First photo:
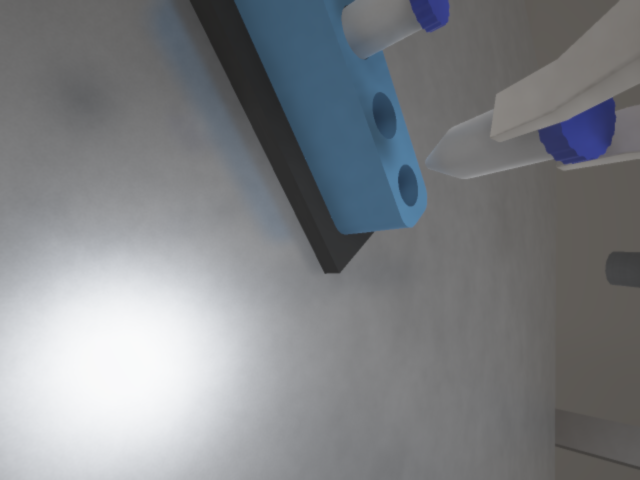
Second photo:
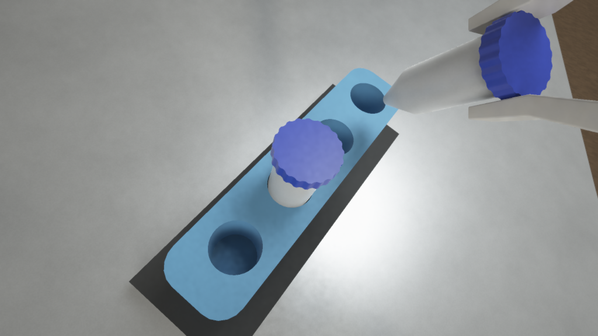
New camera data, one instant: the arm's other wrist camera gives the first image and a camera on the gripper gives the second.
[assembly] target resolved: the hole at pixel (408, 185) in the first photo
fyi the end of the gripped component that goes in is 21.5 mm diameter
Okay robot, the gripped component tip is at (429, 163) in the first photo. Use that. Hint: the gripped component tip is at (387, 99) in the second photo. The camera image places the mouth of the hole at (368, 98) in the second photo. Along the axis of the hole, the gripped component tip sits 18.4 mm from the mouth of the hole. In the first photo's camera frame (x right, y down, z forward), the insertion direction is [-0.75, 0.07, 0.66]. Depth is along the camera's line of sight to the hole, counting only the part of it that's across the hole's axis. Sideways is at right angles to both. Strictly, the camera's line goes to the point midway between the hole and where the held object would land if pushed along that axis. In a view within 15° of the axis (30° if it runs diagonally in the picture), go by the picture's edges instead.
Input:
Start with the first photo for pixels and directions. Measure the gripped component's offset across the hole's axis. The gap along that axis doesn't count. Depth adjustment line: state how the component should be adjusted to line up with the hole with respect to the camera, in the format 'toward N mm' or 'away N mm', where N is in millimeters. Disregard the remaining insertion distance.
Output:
away 13.1 mm

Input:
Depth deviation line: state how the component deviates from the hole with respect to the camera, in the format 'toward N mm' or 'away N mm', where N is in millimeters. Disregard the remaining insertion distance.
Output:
toward 13.1 mm

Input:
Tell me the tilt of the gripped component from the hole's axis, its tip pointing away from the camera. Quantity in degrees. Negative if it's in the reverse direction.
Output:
26

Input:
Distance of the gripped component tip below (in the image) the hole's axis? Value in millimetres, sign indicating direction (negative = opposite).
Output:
-8.4
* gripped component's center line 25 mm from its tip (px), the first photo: (474, 148)
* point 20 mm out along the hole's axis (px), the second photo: (384, 74)
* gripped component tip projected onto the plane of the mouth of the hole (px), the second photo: (371, 120)
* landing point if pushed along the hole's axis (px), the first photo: (393, 171)
